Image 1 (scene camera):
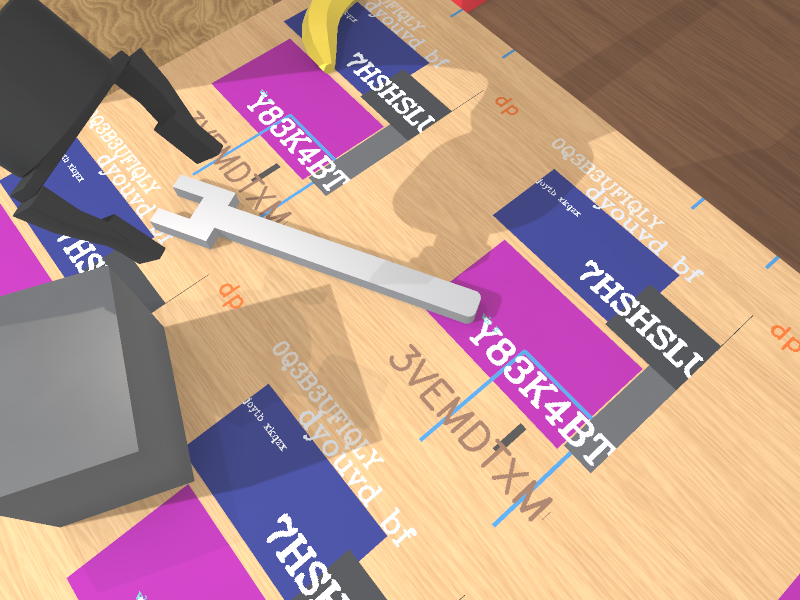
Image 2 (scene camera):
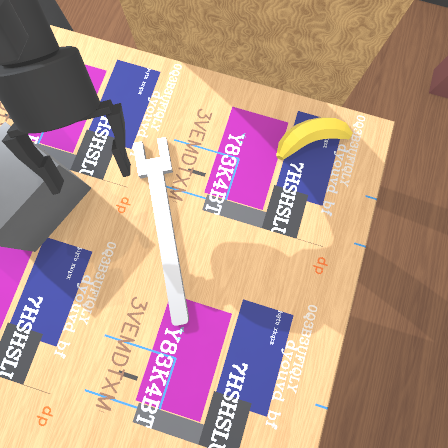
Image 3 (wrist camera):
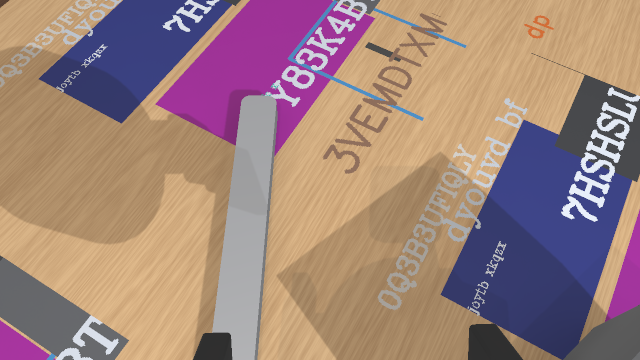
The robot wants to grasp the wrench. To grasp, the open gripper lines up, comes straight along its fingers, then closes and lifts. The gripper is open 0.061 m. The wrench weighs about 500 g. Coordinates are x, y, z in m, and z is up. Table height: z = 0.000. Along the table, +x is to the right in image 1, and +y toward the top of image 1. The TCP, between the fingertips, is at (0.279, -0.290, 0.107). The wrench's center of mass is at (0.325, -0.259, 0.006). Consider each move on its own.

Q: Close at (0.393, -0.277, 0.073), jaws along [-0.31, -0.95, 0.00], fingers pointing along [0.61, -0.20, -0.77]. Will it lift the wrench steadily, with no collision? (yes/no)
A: no

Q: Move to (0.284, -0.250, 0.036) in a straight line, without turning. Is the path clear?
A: Yes.

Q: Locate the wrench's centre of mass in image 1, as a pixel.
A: (301, 248)

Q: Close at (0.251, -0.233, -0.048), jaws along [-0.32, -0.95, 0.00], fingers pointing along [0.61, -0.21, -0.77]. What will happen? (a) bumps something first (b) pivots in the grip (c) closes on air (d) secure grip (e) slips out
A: a

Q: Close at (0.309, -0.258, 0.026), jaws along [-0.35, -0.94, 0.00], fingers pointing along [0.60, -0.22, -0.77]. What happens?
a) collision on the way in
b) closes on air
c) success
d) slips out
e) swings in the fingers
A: b

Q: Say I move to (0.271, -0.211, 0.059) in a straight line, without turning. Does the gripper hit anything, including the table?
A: No.

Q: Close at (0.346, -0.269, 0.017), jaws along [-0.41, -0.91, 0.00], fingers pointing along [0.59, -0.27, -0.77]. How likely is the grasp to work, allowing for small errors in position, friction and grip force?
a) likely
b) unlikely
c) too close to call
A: c

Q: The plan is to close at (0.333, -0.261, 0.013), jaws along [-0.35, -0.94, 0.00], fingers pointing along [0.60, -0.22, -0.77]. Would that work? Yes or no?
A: Yes

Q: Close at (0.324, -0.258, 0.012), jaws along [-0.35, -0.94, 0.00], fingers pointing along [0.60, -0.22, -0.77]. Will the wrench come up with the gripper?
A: Yes.

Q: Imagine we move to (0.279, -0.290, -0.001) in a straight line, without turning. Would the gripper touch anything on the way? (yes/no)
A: yes

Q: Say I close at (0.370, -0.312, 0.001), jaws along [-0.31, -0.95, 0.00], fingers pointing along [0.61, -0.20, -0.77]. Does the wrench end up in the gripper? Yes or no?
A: No

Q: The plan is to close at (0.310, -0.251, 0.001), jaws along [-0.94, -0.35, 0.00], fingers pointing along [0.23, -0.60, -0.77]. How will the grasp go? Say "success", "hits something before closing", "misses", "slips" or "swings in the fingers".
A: hits something before closing

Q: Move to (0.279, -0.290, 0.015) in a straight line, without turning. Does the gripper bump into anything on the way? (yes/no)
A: yes

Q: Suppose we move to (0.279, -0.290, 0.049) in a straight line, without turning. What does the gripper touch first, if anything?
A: The box
